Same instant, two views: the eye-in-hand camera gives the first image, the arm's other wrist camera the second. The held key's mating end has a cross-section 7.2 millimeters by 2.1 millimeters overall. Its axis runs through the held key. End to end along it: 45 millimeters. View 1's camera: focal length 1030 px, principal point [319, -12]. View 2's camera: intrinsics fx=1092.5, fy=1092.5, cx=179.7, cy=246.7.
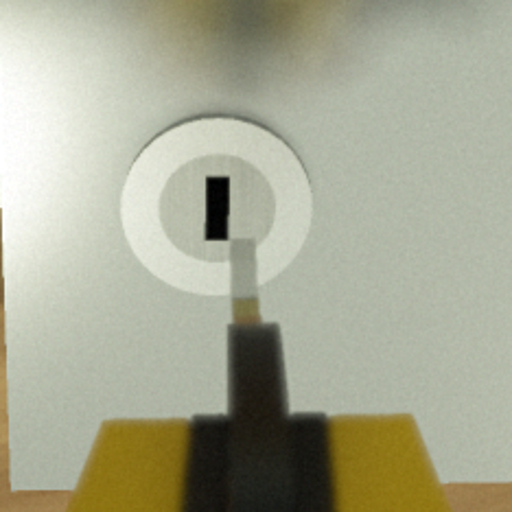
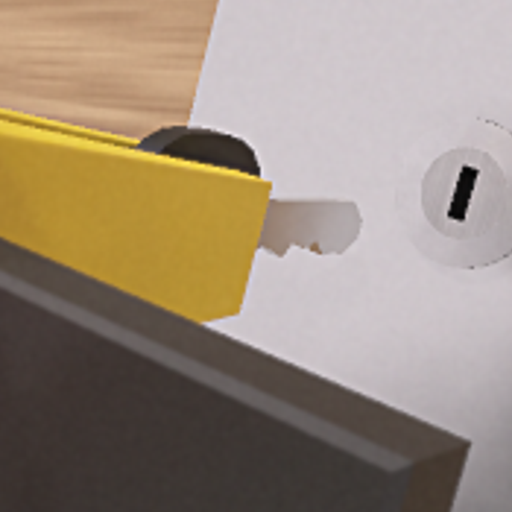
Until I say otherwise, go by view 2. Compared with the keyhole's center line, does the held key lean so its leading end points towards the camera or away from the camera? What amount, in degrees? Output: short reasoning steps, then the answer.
If it were straight, the held key would be seen about 30° from end-on
It's seen about 31° from end-on
Its tail end leans 31 - 30 = 1° away from the camera, so its leading end points towards the camera
So: towards, 1 deg
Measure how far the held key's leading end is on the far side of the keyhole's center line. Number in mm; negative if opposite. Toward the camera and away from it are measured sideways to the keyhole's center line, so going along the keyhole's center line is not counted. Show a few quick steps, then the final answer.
View 2: leading end at [353, 226], keyhole at [463, 193]
View 1: leading end at [242, 258], keyhole at [217, 208]
Let g be the gap along the axis, d the offset away from view 2's camera, and s the offset downward in view 2
s ≈ 5.1 mm
In view 2 it looks 13.3 mm out along the axis: 0.41 g + 0.91 d - 0.03 s = 13.3
In view 1 it looks 4.3 mm out along the axis: 0.42 g - 0.26 d - 0.87 s = 4.3
Solving: g = 23.4 mm, d = 4.2 mm
So: +4.2
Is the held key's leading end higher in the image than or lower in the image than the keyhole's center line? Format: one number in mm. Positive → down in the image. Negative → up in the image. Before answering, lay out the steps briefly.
Leading end at [353, 226], keyhole at [463, 193]
Gap along the axis ≈ 23.5 mm
Pushed straight in, it lands at [434, 227]
Its miss has a component of 35.1 px down in the image
Scale that way ≈ 6.91 px/mm
Offset = 35.1 / 6.91 = 5.1 mm
So: +5.1
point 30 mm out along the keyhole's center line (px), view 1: [209, 360]
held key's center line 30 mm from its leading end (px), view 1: [253, 482]
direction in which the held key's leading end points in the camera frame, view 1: [-0.10, -0.20, 0.97]
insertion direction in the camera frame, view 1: [-0.07, -0.22, 0.97]
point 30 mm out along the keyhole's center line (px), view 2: [358, 186]
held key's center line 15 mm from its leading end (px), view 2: [287, 227]
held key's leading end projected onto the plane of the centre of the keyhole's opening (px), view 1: [242, 159]
